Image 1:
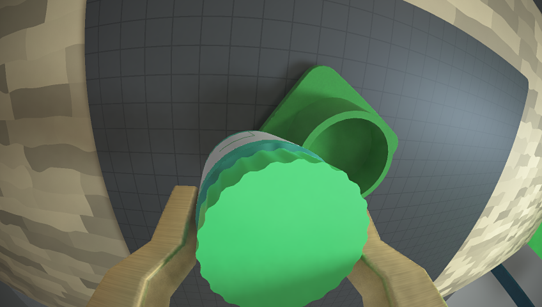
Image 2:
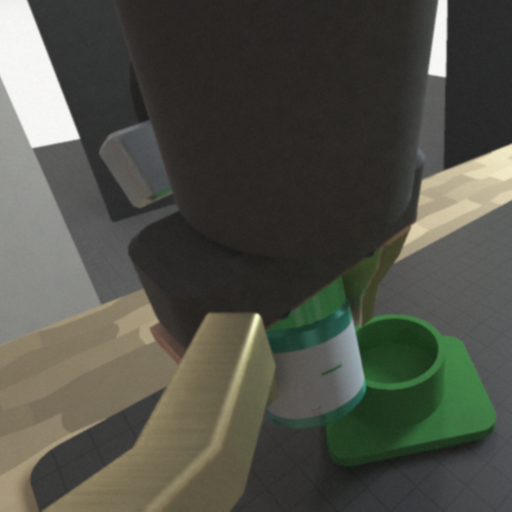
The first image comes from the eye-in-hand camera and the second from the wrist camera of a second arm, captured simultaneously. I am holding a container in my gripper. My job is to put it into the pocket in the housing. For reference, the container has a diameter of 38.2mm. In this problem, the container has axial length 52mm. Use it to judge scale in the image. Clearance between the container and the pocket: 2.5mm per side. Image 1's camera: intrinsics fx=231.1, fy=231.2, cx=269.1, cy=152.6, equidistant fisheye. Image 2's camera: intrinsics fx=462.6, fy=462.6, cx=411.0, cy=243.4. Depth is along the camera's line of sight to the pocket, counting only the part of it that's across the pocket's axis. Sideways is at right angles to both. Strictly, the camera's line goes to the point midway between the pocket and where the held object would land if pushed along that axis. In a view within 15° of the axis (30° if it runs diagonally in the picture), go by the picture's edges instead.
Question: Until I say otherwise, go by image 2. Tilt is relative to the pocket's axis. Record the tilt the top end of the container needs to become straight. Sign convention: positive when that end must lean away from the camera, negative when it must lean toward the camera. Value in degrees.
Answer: -16°
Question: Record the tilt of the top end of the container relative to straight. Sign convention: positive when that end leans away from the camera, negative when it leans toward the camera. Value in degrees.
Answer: 16°
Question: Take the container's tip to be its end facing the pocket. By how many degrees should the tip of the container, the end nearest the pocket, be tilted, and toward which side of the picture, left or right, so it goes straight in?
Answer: 5° to the left
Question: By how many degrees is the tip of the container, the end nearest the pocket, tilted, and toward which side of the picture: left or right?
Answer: 5° to the right
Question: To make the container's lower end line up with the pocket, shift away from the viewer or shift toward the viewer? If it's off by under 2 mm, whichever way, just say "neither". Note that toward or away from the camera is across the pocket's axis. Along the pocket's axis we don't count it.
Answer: Away
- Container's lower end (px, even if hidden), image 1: [250, 177]
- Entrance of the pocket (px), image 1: [348, 163]
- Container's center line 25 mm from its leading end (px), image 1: [263, 201]
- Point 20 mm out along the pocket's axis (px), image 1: [369, 188]
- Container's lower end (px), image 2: [318, 400]
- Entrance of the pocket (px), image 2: [392, 348]
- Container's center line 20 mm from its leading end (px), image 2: [308, 355]
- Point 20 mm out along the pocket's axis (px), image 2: [390, 314]
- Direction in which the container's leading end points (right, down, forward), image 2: [0.15, 0.95, 0.26]
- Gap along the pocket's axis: 5 mm
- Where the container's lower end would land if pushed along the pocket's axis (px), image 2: [320, 409]
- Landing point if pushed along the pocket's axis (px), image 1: [250, 171]
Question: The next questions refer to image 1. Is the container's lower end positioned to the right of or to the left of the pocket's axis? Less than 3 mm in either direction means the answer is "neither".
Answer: Left
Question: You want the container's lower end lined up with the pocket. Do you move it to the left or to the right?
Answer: Right
